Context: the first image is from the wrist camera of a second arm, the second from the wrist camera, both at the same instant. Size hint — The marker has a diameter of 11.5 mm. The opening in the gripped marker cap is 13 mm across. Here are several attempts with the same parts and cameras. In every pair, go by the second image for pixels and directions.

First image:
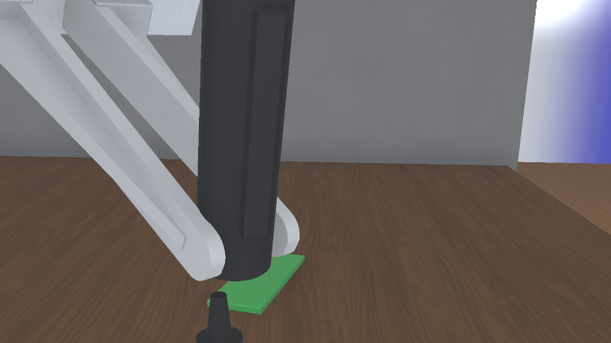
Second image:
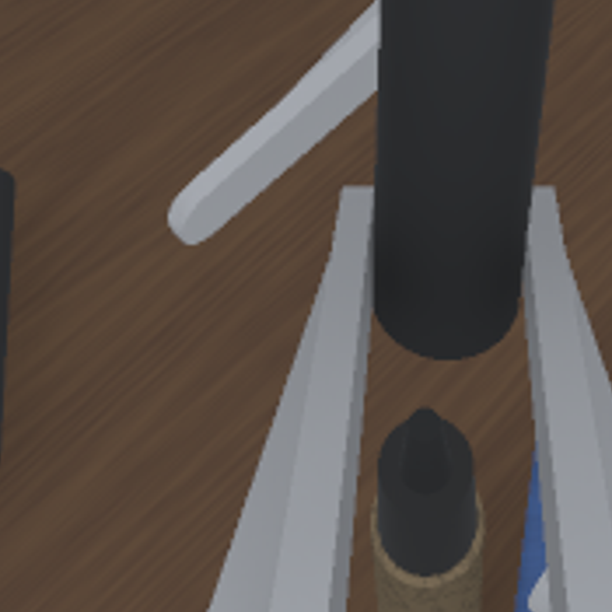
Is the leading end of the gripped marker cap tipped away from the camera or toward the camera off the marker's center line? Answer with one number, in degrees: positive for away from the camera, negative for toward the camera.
-10
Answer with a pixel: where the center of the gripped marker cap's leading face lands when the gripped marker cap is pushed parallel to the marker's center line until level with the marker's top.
[445, 344]

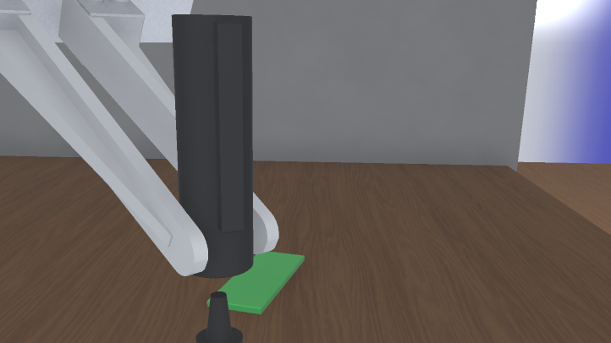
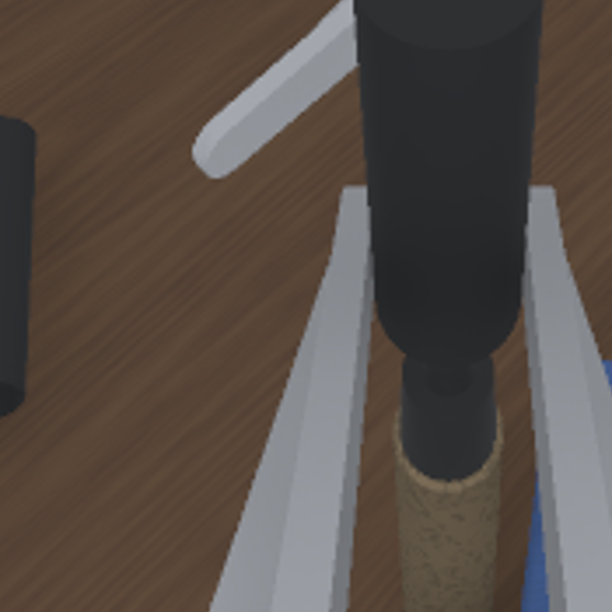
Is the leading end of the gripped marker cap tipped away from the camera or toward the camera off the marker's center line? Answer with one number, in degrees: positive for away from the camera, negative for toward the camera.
0
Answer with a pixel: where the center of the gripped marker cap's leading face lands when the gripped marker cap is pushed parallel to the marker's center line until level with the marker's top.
[448, 327]

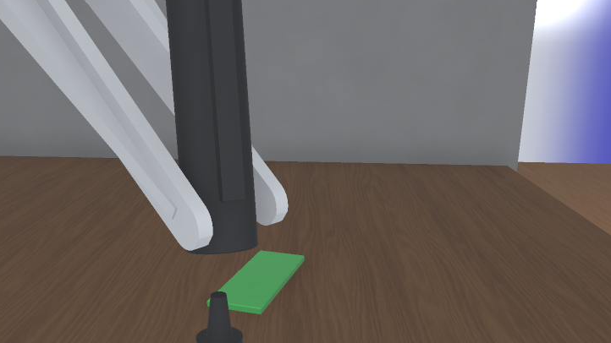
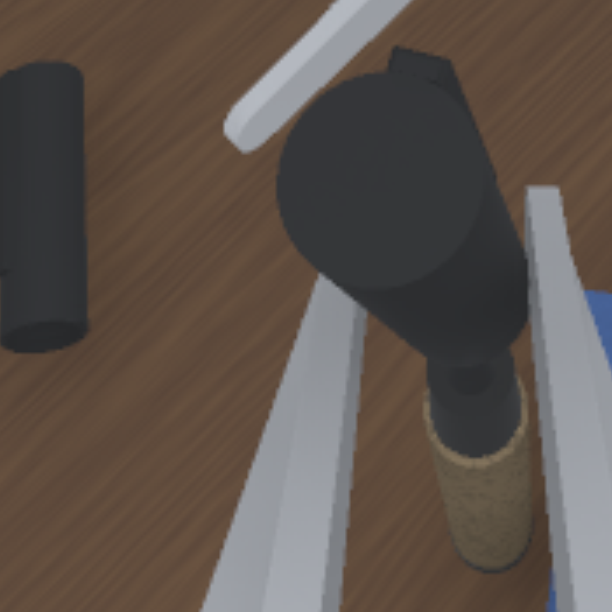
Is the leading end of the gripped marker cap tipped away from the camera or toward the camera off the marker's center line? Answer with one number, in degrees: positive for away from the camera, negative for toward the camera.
10
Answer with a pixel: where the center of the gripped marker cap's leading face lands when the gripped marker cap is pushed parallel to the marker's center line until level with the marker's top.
[466, 324]

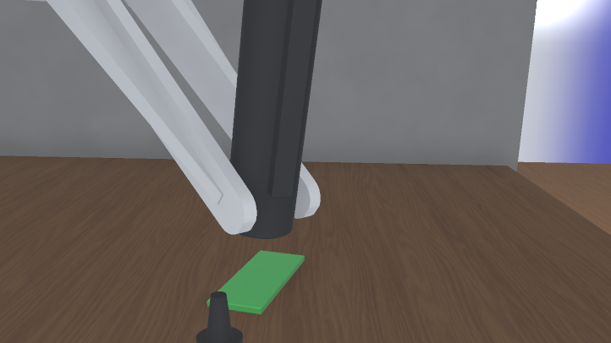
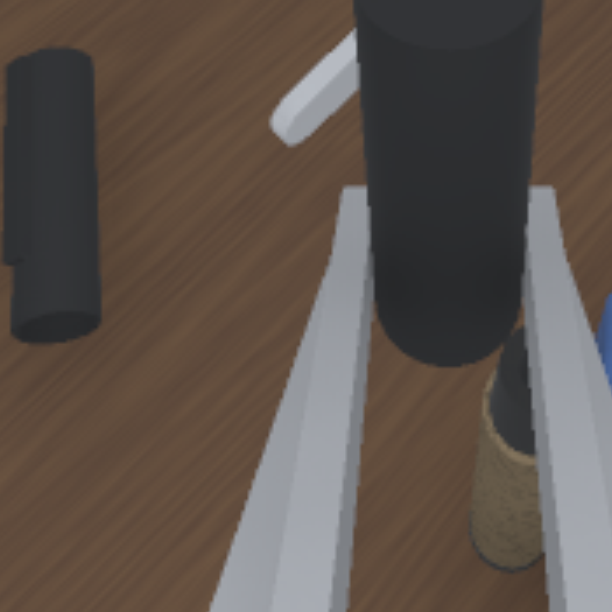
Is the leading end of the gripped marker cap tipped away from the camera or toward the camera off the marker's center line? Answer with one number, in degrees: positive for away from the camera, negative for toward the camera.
-8
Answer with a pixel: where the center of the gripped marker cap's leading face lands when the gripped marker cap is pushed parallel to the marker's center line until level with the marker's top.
[446, 338]

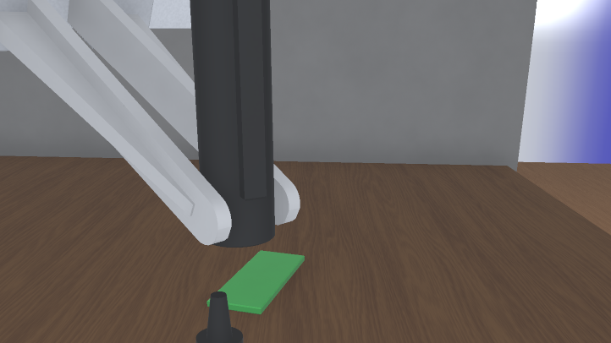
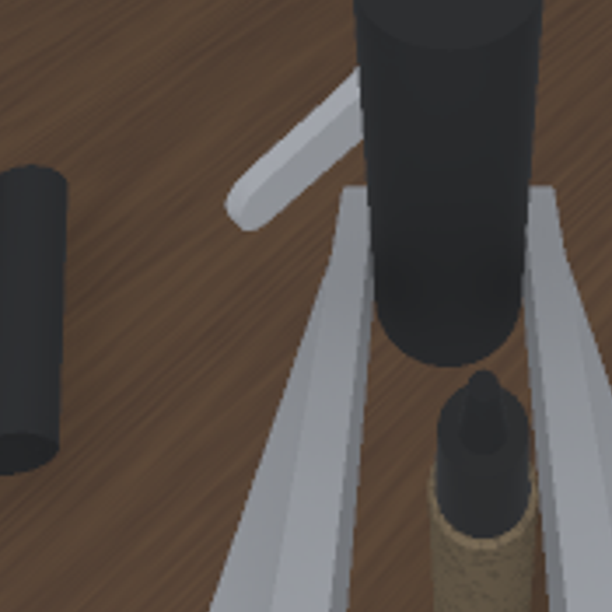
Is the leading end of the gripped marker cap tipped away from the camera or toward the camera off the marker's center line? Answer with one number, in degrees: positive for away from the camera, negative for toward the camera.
1
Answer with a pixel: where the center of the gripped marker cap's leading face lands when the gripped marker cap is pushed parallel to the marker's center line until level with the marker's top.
[449, 358]

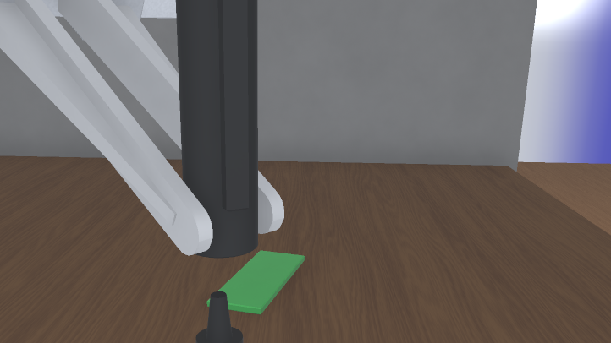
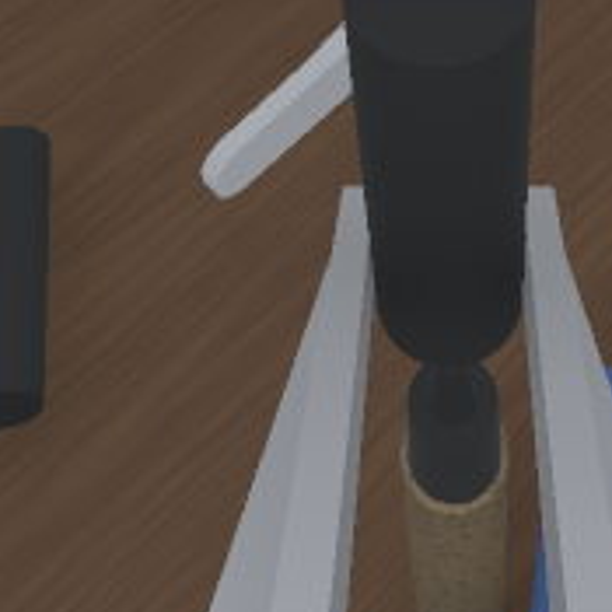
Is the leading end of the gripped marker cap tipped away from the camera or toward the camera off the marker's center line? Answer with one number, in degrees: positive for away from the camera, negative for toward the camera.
0
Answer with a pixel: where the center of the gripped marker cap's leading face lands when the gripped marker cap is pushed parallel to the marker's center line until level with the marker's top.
[451, 345]
